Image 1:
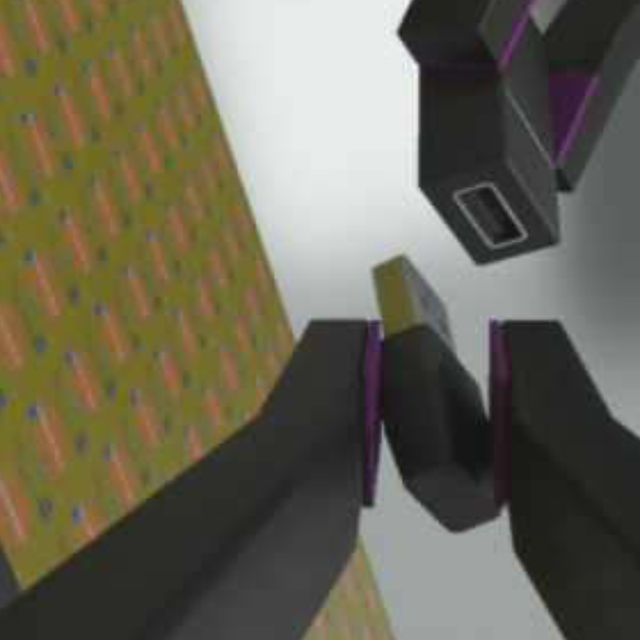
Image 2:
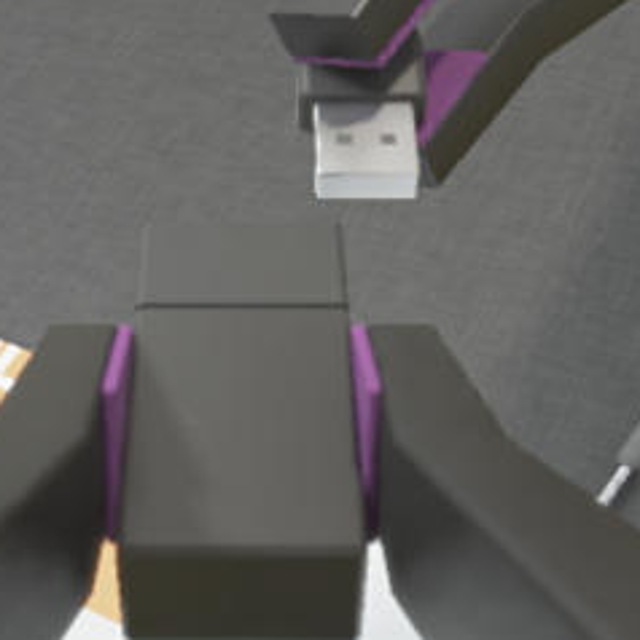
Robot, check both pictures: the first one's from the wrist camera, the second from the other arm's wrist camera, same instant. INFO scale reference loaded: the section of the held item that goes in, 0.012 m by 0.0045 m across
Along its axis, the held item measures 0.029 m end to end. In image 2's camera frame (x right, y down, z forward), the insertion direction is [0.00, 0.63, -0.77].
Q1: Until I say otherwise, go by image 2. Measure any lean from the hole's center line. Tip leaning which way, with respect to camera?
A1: Away from the camera.

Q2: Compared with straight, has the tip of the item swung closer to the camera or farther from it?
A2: farther

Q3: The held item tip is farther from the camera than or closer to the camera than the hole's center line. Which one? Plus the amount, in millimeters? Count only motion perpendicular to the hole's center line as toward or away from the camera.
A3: 5.9 mm farther

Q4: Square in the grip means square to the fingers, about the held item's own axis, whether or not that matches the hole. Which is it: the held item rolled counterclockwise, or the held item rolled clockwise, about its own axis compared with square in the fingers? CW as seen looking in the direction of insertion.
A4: Counterclockwise

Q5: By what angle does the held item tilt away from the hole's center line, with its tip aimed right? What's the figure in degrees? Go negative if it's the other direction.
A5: -1

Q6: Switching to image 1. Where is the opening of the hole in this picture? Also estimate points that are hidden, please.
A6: [490, 216]

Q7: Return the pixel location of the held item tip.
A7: [408, 286]

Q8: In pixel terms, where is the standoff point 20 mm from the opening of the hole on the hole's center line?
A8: [495, 338]

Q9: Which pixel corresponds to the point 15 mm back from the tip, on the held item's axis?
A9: [430, 387]

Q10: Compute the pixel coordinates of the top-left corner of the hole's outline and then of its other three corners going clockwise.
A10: [455, 194], [489, 184], [524, 236], [492, 245]

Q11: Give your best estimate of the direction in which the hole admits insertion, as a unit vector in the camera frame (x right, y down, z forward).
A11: [0.01, -0.77, 0.64]

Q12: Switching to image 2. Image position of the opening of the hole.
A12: [242, 267]

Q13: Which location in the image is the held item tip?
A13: [367, 186]

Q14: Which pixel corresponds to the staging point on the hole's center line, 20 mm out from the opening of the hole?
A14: [242, 156]

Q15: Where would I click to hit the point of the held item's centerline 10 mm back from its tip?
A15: [363, 126]

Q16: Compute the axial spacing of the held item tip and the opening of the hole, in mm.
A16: 20.3

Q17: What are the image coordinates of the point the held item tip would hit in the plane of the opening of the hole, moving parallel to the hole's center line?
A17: [380, 301]

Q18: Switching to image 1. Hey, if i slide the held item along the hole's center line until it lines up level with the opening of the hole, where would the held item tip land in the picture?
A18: [411, 160]
